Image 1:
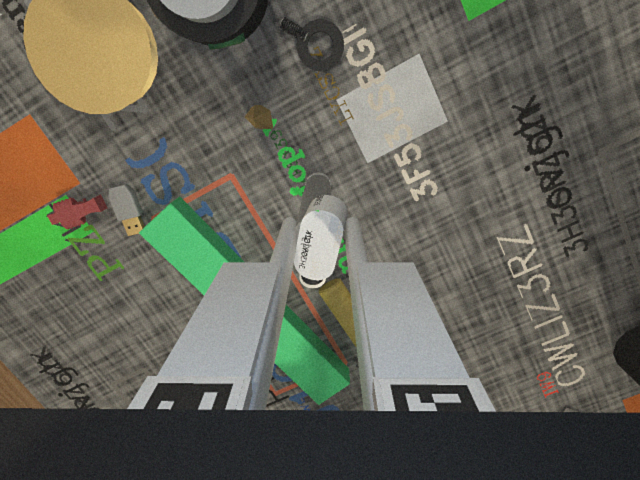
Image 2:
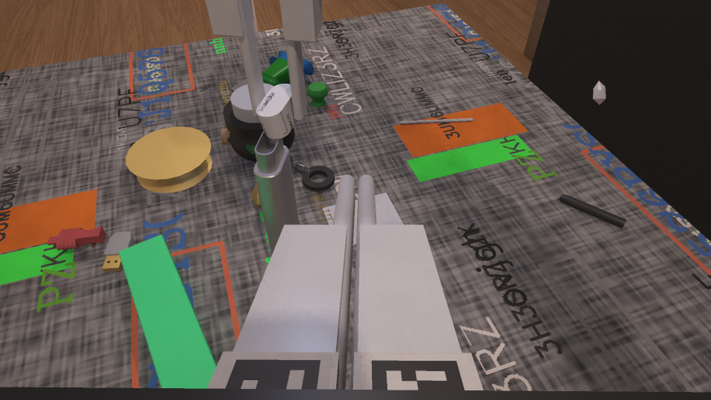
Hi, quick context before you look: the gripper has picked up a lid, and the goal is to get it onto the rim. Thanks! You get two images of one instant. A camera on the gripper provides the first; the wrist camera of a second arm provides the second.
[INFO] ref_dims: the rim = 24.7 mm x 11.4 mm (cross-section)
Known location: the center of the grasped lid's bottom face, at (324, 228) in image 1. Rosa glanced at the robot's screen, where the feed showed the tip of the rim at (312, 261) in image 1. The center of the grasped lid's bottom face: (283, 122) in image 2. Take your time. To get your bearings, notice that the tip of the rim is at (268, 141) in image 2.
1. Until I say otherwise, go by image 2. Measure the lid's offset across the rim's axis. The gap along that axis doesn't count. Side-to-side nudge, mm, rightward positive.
-10.4 mm
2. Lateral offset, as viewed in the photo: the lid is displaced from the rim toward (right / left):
Right
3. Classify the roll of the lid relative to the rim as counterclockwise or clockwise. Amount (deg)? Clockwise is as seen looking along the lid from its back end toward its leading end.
Clockwise, 12 degrees
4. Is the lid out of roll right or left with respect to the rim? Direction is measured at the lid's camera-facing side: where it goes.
Left
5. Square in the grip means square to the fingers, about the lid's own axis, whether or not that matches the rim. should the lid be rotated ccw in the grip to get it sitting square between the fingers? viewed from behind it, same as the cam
yes
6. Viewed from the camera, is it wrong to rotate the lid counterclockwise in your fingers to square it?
No
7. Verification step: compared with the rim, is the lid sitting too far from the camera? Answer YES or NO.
YES
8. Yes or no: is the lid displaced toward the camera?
No
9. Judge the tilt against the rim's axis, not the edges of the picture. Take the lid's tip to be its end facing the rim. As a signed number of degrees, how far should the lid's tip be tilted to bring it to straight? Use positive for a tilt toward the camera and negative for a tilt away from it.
+2°
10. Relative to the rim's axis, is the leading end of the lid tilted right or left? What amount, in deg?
Right, 10 degrees
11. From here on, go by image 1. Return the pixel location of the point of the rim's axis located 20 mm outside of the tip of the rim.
(310, 282)
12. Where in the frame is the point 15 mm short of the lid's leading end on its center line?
(318, 244)
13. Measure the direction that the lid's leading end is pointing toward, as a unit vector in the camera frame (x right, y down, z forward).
[0.16, -0.43, 0.89]
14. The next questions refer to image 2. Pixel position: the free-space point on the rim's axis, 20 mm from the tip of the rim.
(263, 111)
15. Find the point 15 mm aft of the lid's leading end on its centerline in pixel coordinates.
(276, 102)
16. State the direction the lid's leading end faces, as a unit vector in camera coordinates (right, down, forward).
[0.16, 0.64, 0.76]
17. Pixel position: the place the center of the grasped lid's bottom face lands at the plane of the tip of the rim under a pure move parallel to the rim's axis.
(284, 125)
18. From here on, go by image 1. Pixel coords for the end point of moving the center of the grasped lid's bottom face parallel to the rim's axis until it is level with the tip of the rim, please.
(324, 226)
